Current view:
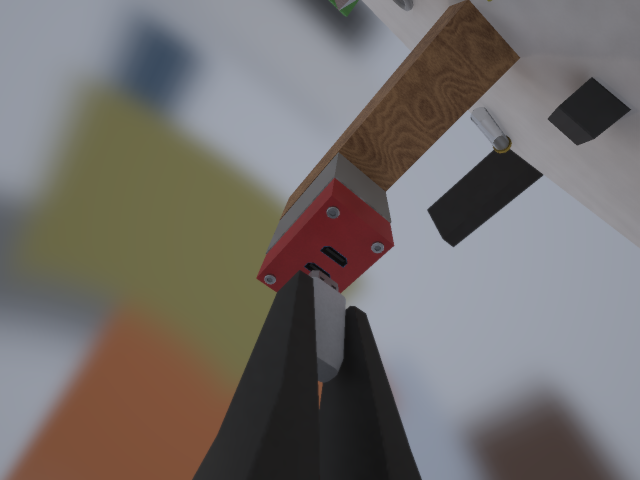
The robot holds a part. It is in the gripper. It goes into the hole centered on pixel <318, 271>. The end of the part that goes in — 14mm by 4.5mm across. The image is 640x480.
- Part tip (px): [325, 279]
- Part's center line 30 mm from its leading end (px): [318, 332]
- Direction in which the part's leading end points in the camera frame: [0.09, -0.50, 0.86]
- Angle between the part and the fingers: 4°
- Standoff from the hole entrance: 25.1 mm
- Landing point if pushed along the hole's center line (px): [329, 248]
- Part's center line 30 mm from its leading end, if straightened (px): [318, 332]

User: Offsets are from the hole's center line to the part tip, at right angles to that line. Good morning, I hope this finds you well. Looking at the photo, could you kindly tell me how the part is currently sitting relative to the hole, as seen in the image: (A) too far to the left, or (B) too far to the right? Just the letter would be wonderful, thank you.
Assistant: B

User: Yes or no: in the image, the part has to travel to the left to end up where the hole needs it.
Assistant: Yes

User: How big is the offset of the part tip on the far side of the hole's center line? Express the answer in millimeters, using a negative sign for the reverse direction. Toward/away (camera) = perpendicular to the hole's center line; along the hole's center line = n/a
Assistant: -14.3

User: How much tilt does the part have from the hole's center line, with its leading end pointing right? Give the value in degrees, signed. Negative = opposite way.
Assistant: 0
